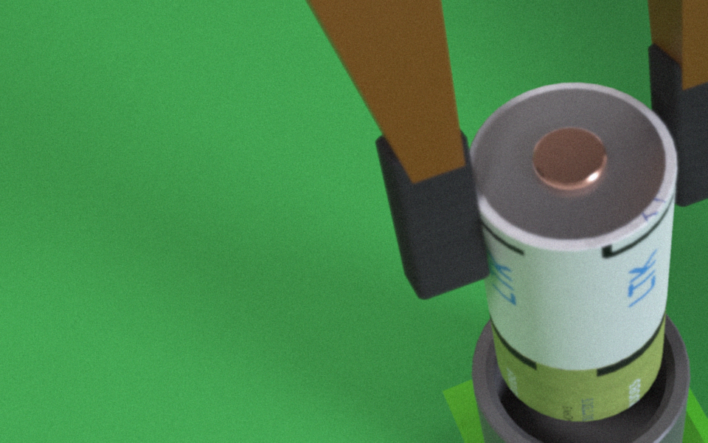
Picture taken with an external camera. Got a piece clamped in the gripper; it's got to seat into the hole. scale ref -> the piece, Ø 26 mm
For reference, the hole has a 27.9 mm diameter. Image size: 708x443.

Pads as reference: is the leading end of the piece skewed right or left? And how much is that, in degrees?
5 deg right
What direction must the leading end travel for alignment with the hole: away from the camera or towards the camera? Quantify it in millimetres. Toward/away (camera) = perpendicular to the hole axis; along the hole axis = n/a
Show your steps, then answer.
Leading end at (578, 346), hole at (579, 367)
Gap along the axis ≈ 6.2 mm
Pushed straight in, it lands at (578, 364)
Its miss has a component of 2.7 px away from the camera
Scale that way ≈ 5.53 px/mm
Offset = 2.7 / 5.53 = 0.5 mm
=> 0.5 mm towards
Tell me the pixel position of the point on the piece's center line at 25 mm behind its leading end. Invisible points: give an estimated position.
(574, 265)
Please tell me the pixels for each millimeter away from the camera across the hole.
5.5
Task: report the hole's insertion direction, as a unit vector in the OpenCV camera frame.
[0.17, 0.55, 0.82]
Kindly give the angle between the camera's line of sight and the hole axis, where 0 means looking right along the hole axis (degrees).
27
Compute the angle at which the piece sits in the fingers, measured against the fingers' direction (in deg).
19
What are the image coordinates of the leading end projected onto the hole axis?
(578, 349)
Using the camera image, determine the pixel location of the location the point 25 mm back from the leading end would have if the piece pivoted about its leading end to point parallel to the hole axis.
(574, 264)
